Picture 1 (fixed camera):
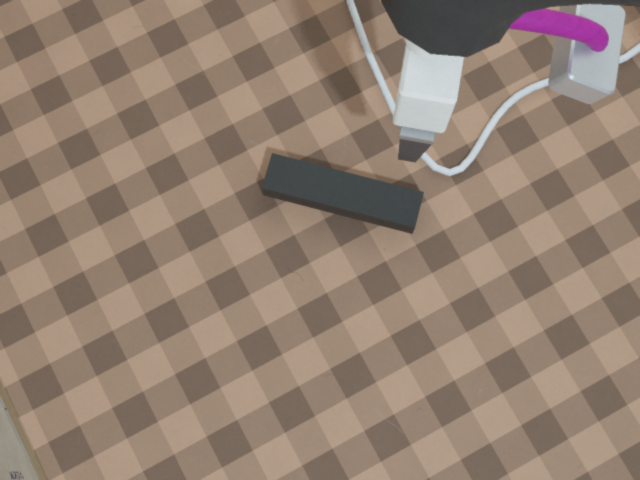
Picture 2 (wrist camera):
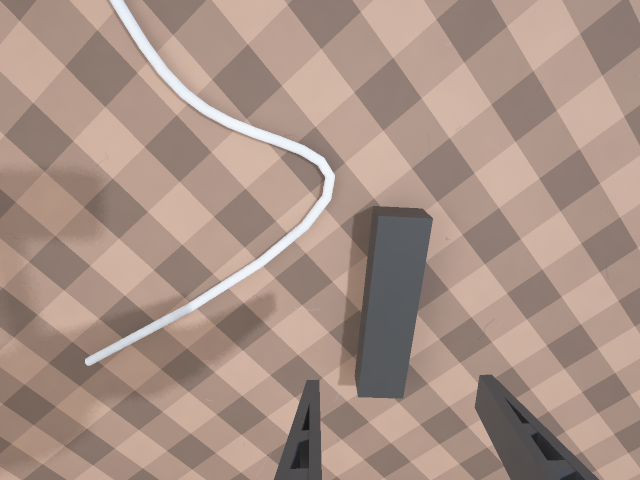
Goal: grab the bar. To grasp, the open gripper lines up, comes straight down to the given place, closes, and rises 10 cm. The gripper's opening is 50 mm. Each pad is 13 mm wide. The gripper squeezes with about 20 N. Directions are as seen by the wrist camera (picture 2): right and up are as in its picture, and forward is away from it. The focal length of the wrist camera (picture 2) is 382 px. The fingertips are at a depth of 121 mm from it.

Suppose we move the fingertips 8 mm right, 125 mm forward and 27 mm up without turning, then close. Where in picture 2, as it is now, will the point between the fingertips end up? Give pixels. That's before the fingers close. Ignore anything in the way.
(371, 273)

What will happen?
A finger hits the bar on the way in.

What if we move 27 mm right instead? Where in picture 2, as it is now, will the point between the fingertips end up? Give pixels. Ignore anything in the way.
(482, 394)

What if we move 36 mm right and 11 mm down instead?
(511, 427)

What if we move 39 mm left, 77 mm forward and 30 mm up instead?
(292, 277)

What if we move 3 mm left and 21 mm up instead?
(387, 326)
